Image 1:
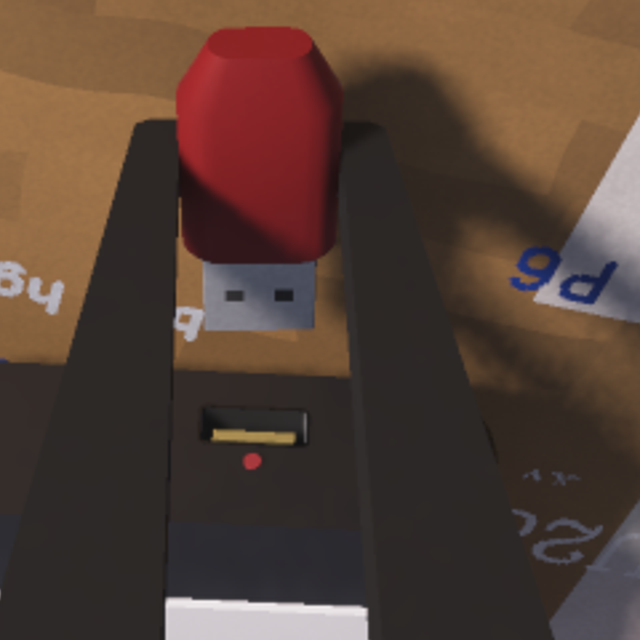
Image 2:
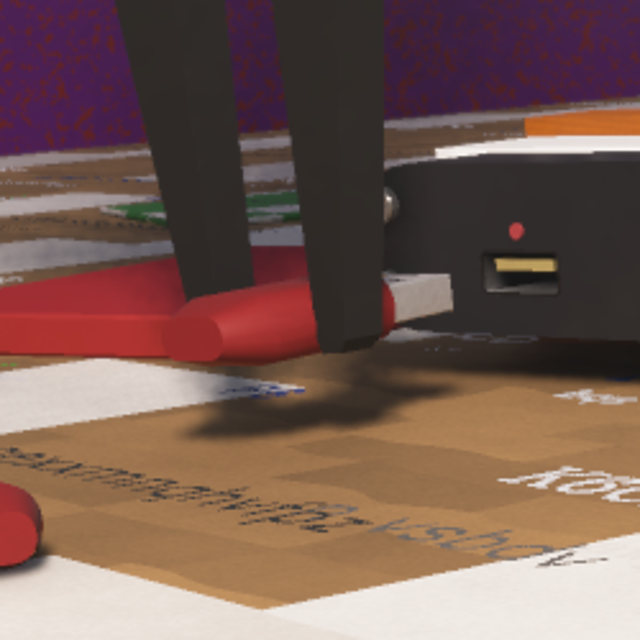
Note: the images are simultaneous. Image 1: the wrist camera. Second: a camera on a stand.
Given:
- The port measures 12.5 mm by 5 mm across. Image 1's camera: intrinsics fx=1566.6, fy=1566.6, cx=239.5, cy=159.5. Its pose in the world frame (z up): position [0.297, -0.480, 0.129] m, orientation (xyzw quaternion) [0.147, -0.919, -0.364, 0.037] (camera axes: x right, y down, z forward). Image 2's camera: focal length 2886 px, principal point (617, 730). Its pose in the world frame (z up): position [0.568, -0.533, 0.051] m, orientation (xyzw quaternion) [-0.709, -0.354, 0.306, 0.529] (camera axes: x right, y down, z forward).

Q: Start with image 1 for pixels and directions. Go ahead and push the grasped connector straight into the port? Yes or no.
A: No. Roll the grasped connector 3 degrees clockwise, as seen from its rear end. Then push it straight in.
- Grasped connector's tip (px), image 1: (258, 316)
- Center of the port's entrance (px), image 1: (253, 426)
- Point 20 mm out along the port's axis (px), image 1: (259, 313)
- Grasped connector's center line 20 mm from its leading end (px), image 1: (259, 182)
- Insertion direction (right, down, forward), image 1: [-0.02, 0.73, 0.68]
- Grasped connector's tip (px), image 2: (416, 293)
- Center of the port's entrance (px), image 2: (520, 272)
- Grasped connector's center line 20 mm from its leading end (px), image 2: (302, 316)
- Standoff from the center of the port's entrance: 19.3 mm
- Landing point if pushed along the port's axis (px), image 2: (520, 274)
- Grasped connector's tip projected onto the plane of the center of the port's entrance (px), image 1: (253, 424)
